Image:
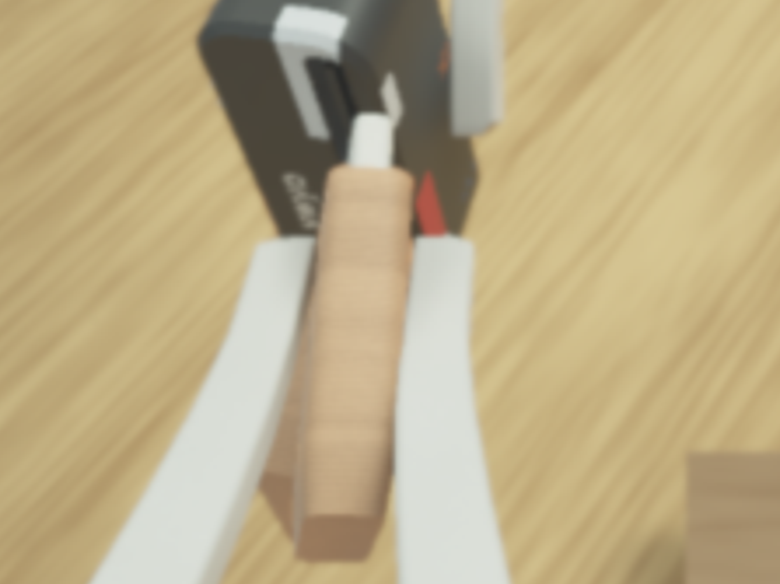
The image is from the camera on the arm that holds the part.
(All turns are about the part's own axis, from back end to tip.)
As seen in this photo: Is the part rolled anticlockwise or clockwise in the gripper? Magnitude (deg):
Clockwise, 11°
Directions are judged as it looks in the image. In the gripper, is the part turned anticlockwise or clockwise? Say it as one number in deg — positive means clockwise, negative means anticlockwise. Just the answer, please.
11
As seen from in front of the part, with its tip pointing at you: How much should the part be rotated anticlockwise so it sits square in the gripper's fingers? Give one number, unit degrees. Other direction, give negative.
-11
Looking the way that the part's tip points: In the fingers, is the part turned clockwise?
Yes
